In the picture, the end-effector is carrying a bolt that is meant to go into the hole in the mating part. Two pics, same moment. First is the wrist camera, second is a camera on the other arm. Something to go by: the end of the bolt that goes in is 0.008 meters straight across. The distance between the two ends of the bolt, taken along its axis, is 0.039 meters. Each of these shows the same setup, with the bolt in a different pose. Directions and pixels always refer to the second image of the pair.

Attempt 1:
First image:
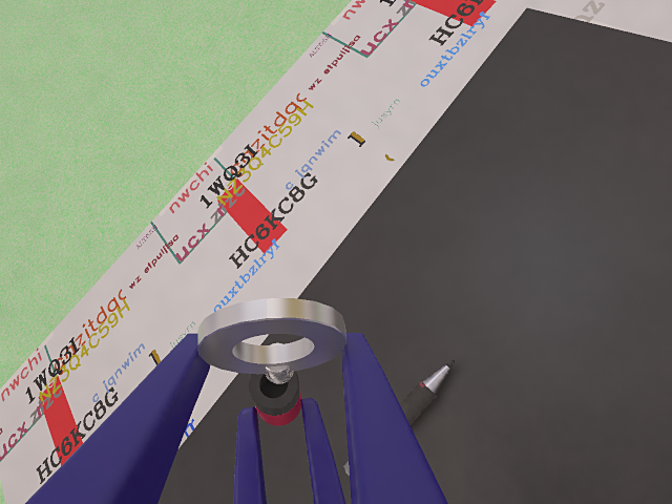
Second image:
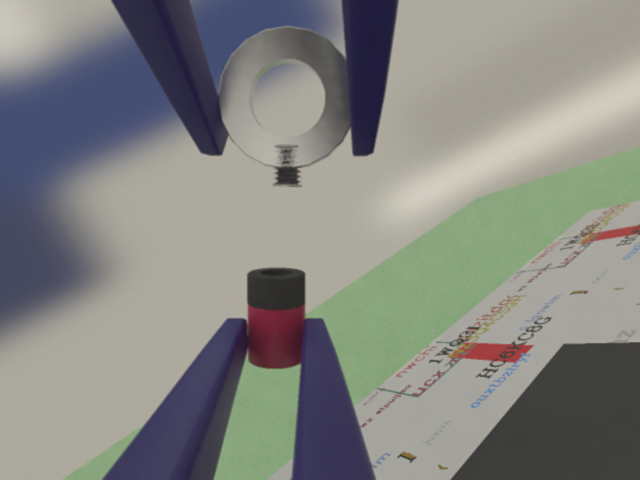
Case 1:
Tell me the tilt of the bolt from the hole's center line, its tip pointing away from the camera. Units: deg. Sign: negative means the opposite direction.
-2

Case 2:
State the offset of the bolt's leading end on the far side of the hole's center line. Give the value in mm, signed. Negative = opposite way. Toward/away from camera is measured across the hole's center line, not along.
-3.5

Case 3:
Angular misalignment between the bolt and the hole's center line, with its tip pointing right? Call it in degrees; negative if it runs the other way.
0

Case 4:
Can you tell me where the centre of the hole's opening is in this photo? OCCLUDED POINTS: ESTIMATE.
(276,272)

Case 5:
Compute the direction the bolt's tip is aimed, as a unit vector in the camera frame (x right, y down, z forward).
[-0.01, 0.99, 0.10]

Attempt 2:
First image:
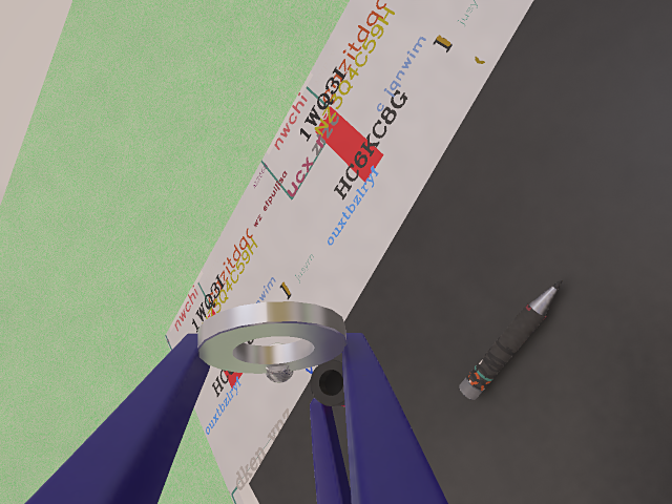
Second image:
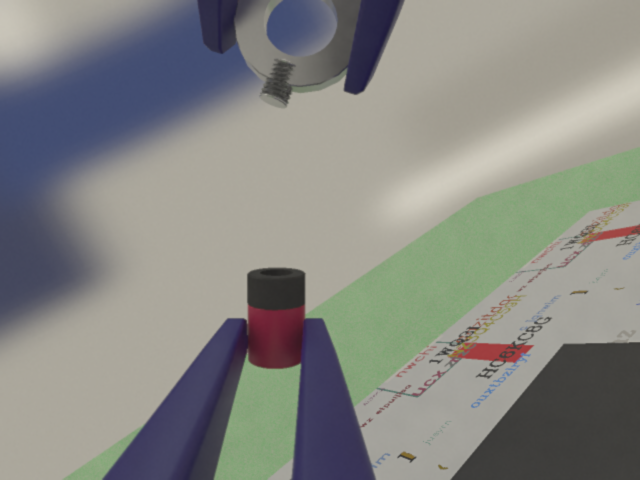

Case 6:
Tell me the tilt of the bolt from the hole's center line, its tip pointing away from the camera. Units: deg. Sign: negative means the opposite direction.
-8

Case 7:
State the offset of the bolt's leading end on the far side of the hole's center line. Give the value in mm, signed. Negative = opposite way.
1.7

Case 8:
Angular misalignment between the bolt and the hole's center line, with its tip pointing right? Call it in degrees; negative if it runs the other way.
-20

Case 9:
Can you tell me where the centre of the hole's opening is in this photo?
(276,272)

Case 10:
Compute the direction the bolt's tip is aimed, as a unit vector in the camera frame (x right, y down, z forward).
[-0.34, 0.94, -0.04]

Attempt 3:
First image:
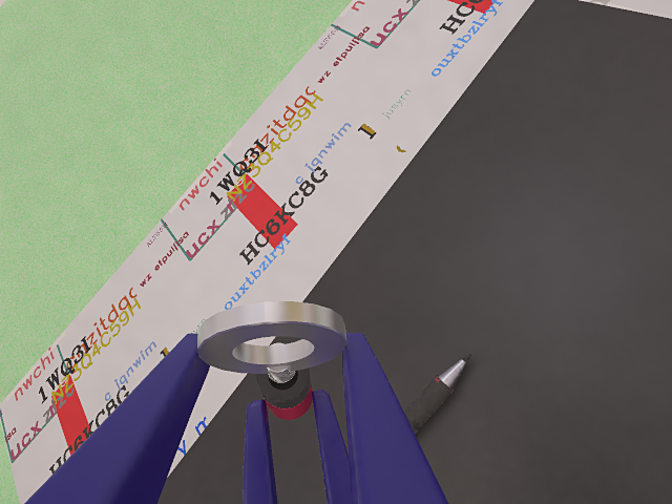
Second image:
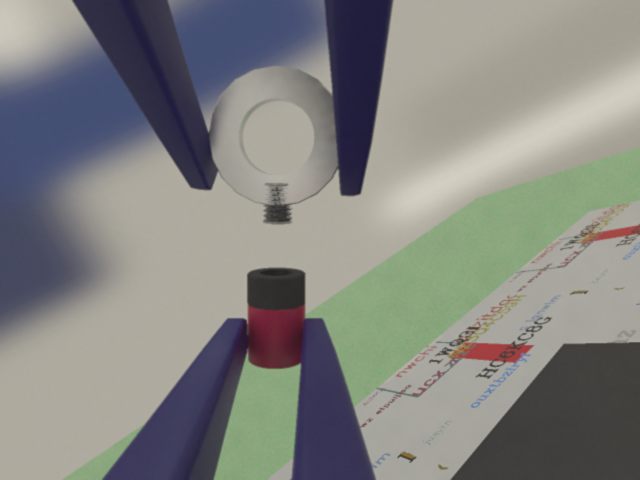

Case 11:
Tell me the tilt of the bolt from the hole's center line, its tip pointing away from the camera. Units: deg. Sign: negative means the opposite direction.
0

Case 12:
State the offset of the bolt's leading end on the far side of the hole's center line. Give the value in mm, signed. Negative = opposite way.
-2.6

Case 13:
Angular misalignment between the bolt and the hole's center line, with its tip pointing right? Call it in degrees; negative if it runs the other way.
0

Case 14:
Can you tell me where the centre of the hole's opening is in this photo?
(276,272)

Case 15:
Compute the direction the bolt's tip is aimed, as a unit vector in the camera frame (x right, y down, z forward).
[-0.01, 0.99, 0.13]

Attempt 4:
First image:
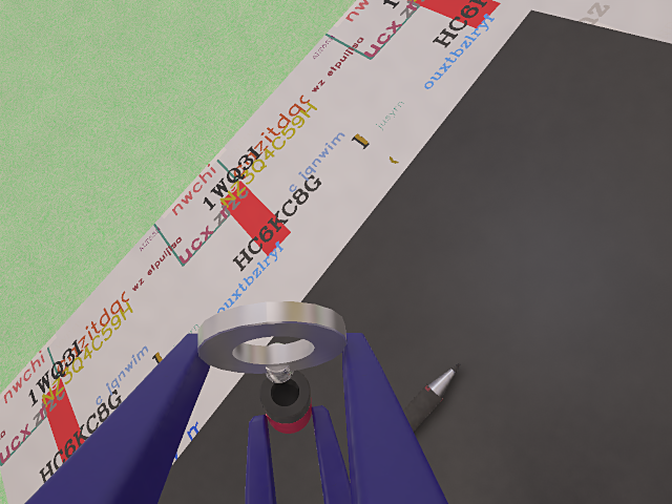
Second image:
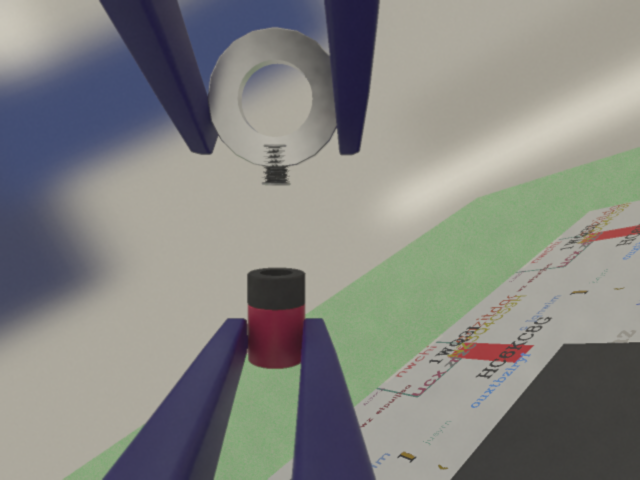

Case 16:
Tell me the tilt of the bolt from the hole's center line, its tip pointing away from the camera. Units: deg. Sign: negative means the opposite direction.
0

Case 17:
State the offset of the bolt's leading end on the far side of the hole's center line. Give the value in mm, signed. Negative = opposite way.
0.0

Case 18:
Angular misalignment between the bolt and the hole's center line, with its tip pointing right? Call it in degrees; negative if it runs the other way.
0

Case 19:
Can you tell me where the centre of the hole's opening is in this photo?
(276,272)

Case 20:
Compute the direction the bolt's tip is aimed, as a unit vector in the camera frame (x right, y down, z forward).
[-0.01, 0.99, 0.13]

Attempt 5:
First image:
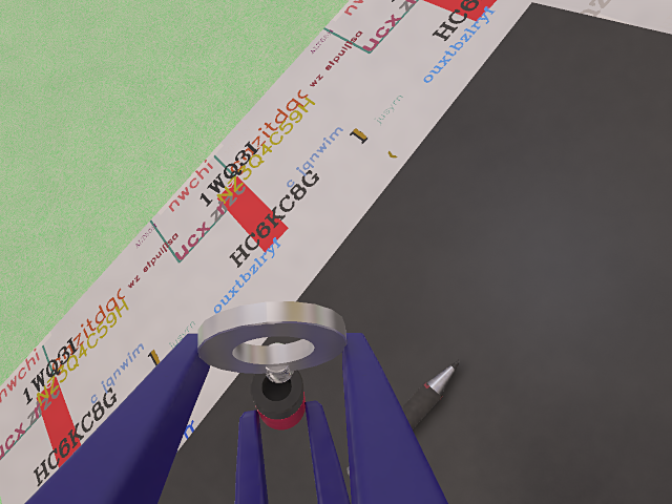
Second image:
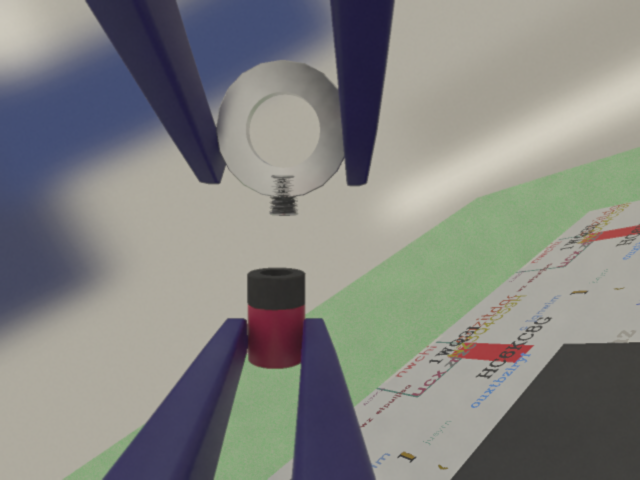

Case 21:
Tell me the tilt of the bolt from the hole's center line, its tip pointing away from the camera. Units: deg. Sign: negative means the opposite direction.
0

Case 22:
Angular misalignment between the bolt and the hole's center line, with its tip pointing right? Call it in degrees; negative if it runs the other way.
0

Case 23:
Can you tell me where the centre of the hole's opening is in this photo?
(276,272)

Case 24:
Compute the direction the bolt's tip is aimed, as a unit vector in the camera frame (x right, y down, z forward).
[-0.01, 0.99, 0.13]
